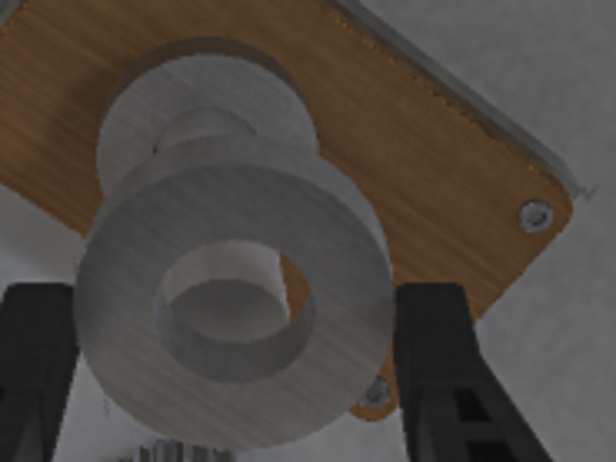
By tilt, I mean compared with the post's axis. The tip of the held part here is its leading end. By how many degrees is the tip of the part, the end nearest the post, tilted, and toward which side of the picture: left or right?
4° to the right
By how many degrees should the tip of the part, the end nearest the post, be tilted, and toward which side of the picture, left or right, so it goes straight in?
4° to the left
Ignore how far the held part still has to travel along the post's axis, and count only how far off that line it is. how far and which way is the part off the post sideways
1.9 mm right
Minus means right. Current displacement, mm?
-1.9 mm
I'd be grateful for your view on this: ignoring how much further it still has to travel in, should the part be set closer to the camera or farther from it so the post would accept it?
farther
